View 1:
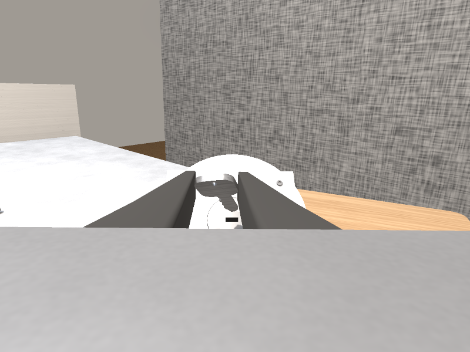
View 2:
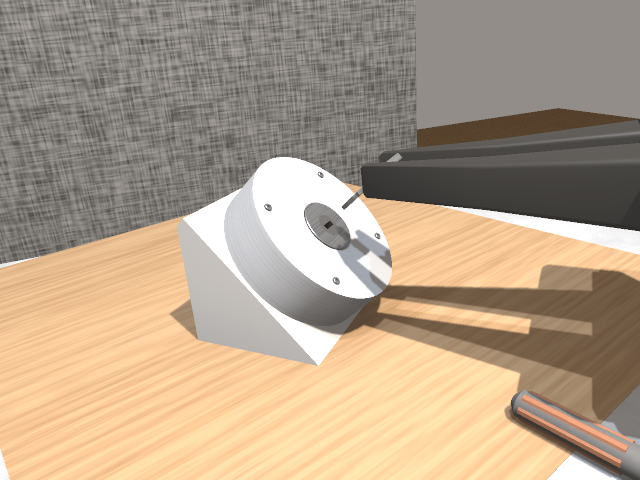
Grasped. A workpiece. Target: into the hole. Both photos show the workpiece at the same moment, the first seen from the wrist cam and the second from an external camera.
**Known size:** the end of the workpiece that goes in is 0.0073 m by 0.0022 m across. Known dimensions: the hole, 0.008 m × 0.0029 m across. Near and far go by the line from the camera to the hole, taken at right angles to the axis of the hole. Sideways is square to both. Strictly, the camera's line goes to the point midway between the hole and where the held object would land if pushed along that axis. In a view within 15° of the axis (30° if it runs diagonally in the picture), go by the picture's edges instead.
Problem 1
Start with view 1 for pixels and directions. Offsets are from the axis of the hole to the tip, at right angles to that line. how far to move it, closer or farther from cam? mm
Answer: closer, 1 mm

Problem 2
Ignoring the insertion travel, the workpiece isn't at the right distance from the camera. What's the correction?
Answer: Bring it closer to the camera.

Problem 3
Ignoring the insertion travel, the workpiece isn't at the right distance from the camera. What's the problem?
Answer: It's too far from the camera.

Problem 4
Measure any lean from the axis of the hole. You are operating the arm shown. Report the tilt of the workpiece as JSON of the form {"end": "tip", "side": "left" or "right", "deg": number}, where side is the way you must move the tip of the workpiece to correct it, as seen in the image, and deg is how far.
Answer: {"end": "tip", "side": "left", "deg": 15.6}

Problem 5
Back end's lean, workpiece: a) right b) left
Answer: b

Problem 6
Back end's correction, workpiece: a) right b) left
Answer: a

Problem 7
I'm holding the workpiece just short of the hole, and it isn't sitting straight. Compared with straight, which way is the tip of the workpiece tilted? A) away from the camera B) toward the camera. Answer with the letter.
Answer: A

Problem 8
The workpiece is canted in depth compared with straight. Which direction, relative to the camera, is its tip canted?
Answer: Away from the camera

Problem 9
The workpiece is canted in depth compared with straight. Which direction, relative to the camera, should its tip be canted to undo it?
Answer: Toward the camera
